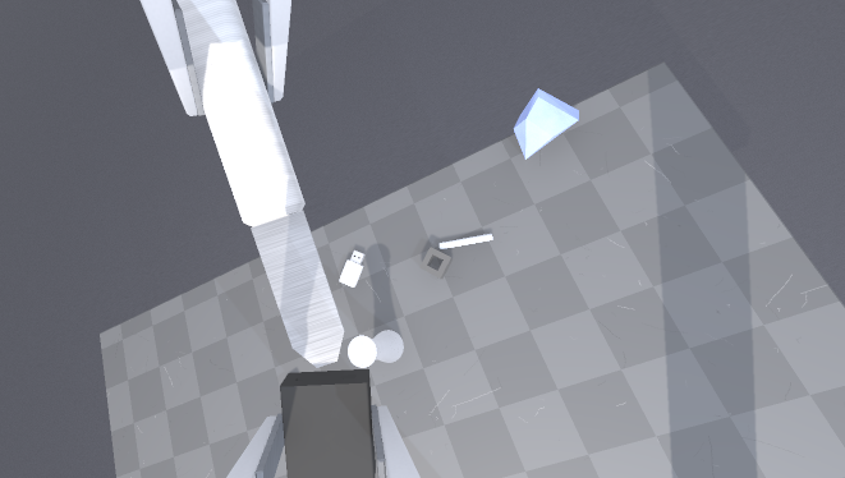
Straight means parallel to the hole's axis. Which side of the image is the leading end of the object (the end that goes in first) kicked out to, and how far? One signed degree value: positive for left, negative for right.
-14°
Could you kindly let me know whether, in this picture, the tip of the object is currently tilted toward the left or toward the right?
The tip is tilted toward the right.
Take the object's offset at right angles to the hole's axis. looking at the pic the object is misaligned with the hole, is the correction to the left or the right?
to the left
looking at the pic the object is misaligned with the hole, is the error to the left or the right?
to the right
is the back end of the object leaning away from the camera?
yes
